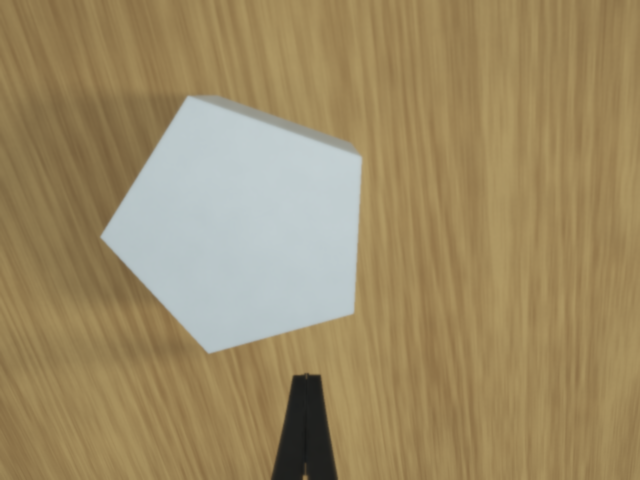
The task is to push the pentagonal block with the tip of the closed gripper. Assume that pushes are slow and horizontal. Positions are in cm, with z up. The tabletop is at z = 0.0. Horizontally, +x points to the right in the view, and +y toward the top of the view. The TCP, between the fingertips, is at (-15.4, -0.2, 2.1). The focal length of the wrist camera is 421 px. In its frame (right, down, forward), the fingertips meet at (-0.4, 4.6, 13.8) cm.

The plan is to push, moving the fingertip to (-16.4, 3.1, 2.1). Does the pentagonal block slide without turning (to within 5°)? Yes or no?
Yes

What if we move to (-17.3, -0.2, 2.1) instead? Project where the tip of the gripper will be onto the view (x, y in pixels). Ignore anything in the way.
(247, 381)

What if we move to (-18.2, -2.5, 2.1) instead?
(225, 438)
